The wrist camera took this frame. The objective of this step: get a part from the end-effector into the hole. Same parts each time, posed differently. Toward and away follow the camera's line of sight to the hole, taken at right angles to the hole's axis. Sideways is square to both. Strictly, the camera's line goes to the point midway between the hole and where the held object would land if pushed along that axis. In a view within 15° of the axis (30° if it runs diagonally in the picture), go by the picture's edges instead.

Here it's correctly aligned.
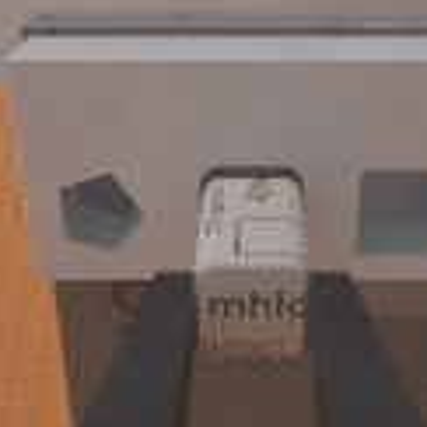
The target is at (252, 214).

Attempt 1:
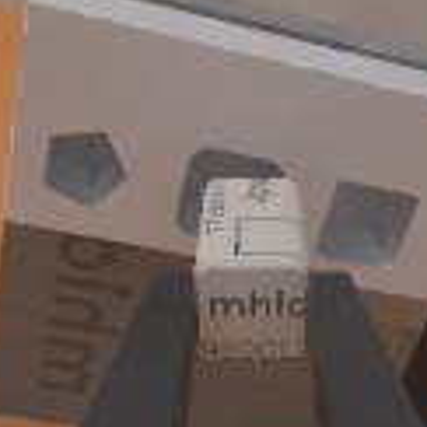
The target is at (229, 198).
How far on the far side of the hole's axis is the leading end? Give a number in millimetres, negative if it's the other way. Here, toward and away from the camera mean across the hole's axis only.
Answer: -0.5
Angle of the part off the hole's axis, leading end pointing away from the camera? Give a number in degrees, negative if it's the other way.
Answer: +3

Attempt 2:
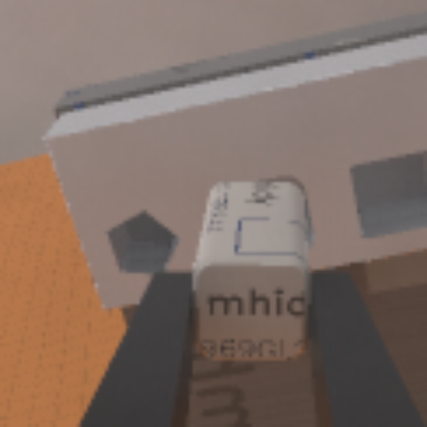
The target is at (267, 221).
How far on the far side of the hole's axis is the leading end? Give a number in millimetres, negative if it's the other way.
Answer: -12.0
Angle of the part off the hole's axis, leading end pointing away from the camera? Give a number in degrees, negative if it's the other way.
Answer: +1

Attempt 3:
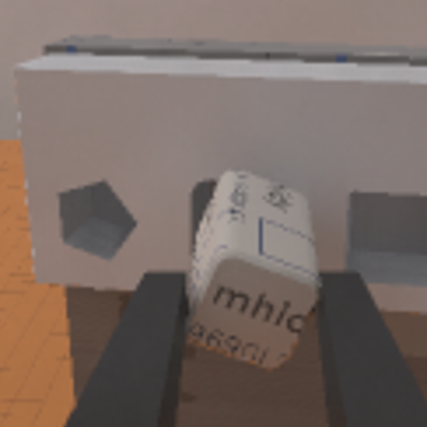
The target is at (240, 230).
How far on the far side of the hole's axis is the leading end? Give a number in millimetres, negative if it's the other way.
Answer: -3.7
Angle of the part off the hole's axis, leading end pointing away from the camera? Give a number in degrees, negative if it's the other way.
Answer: 0

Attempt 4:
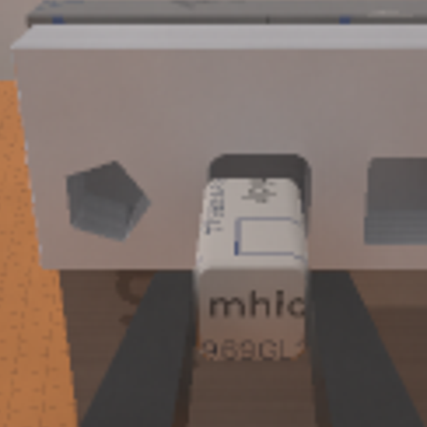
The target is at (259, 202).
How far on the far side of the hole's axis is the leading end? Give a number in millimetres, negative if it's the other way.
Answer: +2.4
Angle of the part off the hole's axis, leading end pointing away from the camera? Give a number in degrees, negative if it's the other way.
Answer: 0

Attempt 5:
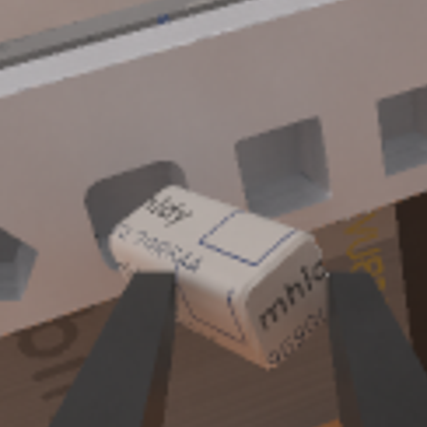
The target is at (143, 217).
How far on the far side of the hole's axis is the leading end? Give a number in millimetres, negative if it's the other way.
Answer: +1.9

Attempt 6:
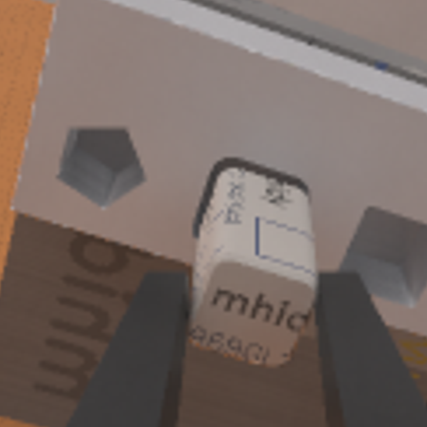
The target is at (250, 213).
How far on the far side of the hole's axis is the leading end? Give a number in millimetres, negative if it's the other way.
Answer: +0.1
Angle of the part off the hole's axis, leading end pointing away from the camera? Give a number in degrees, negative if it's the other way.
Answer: 0

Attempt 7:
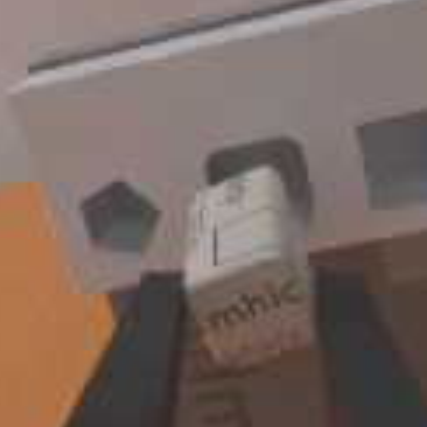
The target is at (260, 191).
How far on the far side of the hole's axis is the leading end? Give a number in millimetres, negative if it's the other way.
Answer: +3.2
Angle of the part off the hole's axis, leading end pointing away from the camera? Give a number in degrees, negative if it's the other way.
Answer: -2
